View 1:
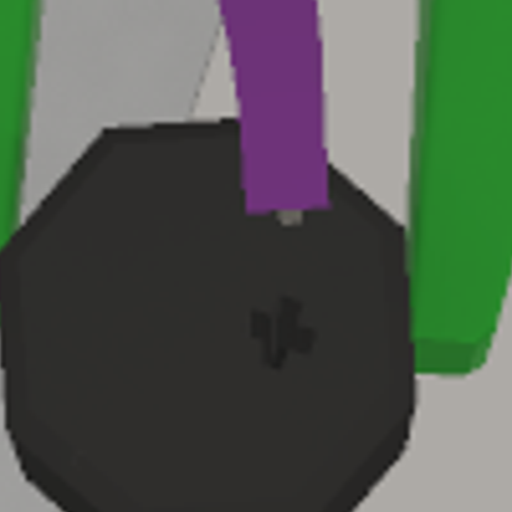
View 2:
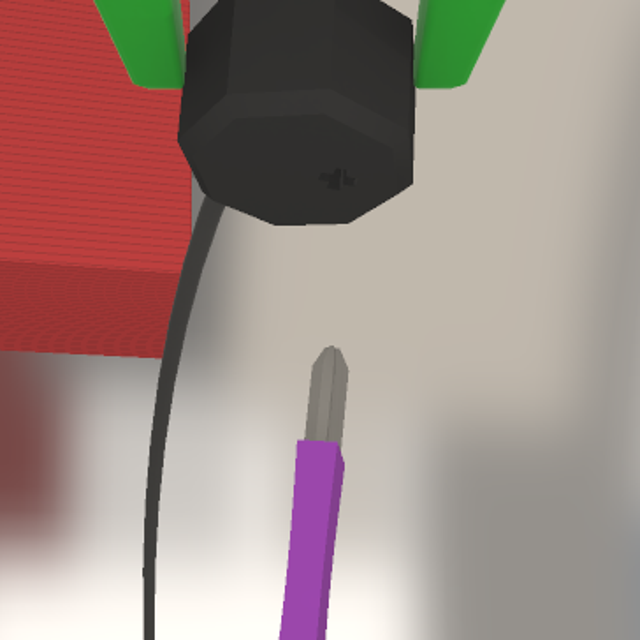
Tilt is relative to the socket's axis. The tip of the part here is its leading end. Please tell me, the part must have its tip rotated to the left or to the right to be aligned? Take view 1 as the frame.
To the left.

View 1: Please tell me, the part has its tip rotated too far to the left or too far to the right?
Too far to the right.

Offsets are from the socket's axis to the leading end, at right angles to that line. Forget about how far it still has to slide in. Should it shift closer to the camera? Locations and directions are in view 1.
Yes

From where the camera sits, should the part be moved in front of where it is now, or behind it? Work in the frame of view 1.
in front

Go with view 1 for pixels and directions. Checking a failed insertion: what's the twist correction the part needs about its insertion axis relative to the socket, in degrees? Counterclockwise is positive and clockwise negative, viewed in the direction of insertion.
-21°
